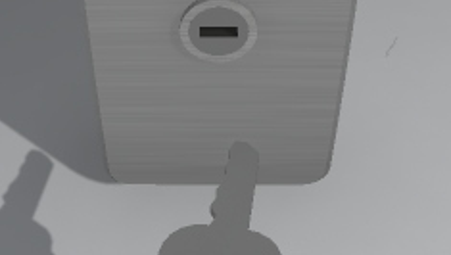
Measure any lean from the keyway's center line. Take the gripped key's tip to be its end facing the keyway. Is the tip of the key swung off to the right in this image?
Yes.

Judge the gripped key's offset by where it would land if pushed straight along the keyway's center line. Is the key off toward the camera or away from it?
away

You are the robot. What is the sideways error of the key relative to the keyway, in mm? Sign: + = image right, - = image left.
+4.6 mm
